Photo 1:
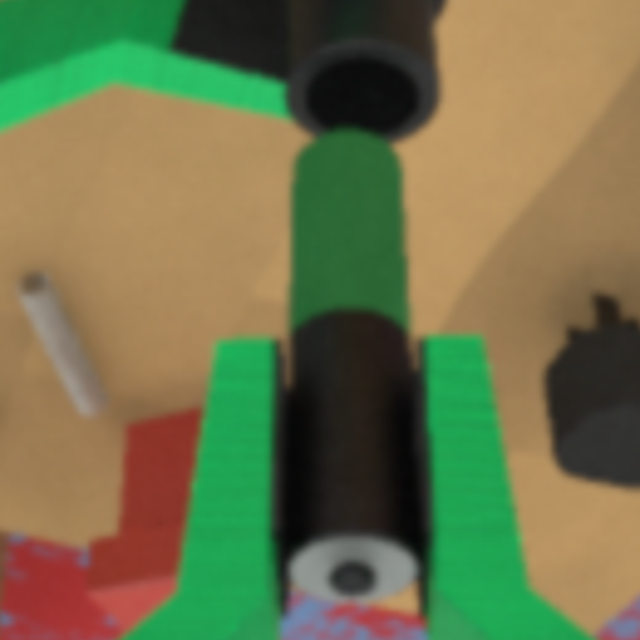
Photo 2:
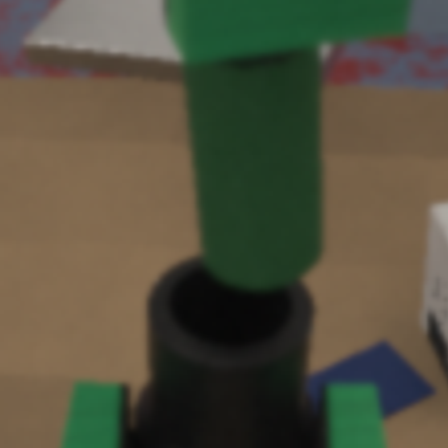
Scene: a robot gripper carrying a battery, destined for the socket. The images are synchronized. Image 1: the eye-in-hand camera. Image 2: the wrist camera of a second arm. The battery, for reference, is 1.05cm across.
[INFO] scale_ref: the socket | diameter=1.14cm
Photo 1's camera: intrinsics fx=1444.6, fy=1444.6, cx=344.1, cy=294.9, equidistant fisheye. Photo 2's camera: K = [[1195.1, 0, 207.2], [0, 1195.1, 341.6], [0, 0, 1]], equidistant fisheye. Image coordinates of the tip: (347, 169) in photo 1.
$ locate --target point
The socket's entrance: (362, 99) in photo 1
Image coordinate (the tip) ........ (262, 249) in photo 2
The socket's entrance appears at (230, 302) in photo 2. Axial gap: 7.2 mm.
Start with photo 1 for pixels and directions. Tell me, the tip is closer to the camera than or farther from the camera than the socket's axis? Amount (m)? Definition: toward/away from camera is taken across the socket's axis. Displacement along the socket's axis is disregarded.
0.002 m farther

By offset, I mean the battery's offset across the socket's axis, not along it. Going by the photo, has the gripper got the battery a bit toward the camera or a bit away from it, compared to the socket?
A bit away from the camera, 2 mm.

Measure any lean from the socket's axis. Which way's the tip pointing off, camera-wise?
Away from the camera.

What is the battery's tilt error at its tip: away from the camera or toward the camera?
The tip is off by 5° away from the camera.
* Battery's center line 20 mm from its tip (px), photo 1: (349, 329)
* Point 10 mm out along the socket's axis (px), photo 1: (364, 176)
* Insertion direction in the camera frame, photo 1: [-0.01, -0.81, 0.59]
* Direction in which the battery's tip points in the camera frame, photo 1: [-0.01, -0.74, 0.67]
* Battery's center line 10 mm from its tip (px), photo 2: (257, 156)
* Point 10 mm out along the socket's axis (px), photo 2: (234, 216)
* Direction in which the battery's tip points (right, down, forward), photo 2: [0.07, 0.69, 0.72]
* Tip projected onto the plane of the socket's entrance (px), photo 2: (258, 310)
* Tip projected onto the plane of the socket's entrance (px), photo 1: (346, 114)
